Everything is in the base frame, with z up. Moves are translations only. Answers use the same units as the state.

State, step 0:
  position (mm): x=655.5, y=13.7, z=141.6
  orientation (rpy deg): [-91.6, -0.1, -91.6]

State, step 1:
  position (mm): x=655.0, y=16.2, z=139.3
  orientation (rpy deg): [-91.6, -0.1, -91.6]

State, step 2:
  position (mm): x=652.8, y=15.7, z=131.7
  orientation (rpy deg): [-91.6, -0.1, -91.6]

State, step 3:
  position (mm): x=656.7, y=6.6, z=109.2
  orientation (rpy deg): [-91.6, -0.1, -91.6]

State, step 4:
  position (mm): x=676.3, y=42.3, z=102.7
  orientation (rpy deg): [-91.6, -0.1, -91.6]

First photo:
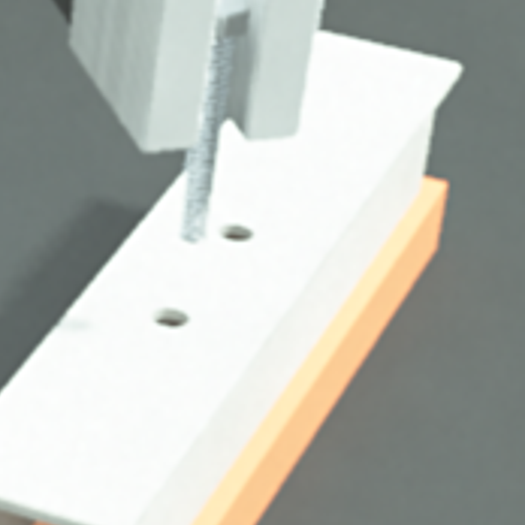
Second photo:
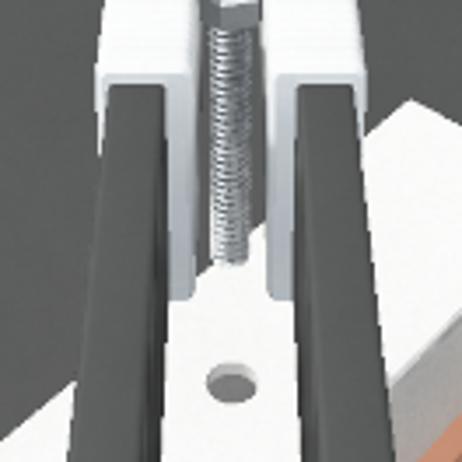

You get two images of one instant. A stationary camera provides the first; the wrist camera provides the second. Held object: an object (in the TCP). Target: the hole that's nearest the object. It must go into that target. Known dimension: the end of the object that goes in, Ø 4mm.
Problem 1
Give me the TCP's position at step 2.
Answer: x=652.8, y=15.7, z=131.7
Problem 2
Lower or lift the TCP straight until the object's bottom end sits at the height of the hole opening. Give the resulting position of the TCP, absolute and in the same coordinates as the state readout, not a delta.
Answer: x=676.3, y=42.3, z=88.9
